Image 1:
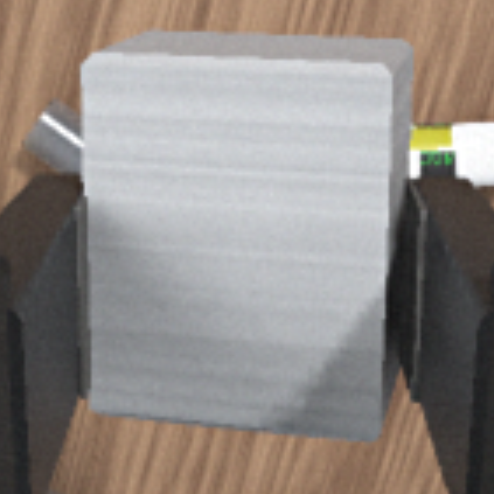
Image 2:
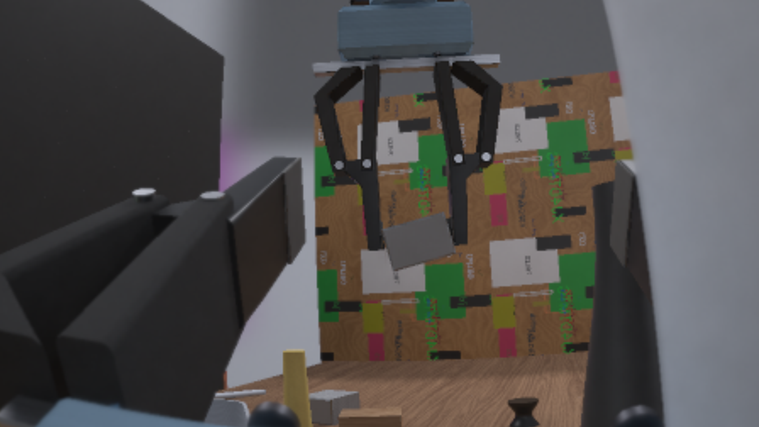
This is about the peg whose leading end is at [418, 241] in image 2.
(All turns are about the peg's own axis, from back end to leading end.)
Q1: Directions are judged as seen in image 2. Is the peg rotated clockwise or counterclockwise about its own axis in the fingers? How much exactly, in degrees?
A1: 12° counterclockwise
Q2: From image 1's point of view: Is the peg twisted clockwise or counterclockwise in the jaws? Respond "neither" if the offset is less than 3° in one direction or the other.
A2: clockwise
